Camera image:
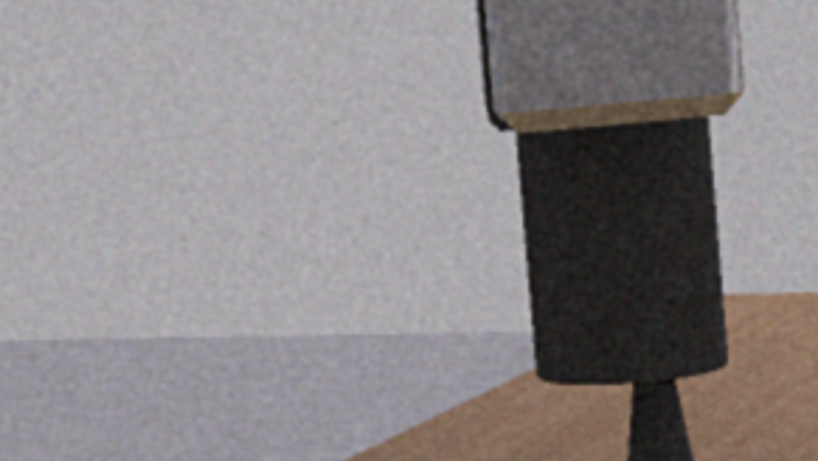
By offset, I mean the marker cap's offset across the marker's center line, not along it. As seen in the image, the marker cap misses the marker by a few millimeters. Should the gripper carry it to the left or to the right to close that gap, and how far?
To the right, 1.9 mm
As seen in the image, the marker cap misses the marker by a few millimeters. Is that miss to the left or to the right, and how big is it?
To the left, 1.9 mm
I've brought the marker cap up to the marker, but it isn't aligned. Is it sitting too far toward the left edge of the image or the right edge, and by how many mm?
The left edge, 1.9 mm
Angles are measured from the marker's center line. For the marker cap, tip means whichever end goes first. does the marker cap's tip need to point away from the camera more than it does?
yes
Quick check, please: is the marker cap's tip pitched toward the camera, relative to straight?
Yes
